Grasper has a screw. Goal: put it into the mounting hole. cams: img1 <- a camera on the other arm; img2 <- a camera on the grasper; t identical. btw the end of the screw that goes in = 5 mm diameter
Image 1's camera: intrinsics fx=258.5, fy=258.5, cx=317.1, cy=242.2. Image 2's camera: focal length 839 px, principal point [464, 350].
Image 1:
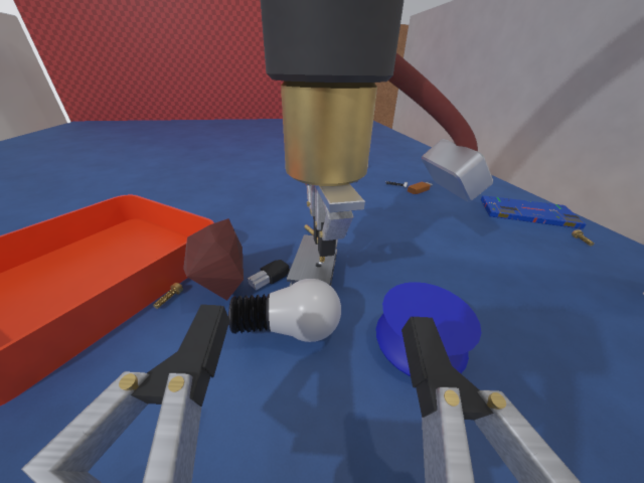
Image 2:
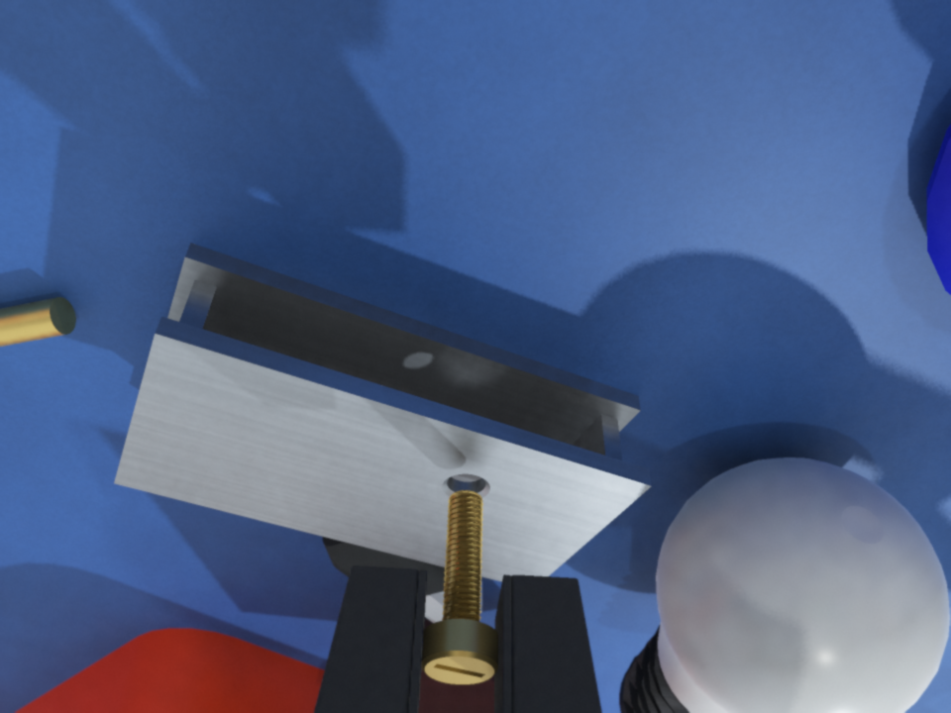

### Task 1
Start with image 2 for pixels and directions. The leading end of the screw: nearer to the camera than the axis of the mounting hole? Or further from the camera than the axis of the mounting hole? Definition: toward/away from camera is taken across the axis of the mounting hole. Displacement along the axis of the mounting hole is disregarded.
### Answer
nearer

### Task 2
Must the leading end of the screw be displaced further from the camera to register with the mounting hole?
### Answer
yes

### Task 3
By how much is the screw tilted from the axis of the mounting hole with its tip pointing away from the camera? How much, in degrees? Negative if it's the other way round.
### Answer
0

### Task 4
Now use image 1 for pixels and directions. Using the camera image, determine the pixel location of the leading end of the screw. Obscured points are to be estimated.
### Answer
[322, 260]

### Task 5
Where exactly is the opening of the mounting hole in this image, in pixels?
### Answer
[318, 264]

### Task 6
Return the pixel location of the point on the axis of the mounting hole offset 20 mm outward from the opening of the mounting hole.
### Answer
[319, 246]

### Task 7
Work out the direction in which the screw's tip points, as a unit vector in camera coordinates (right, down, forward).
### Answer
[-0.01, 0.83, 0.55]

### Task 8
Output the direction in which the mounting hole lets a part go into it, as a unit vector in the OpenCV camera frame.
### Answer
[-0.01, 0.83, 0.55]

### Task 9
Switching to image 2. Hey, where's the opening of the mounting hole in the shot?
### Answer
[466, 487]

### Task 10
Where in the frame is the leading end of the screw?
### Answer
[465, 499]

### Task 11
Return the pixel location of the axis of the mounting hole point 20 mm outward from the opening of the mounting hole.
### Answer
[461, 616]

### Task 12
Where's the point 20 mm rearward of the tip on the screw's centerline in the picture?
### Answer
[460, 635]

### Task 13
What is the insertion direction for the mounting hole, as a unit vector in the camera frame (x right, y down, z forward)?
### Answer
[0.03, -0.73, 0.68]

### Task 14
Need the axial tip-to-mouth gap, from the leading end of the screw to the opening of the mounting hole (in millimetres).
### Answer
3.9 mm

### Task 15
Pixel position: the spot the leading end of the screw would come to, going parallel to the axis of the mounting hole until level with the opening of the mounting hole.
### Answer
[466, 476]

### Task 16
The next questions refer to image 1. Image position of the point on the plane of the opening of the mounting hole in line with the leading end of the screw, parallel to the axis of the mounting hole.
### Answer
[321, 264]
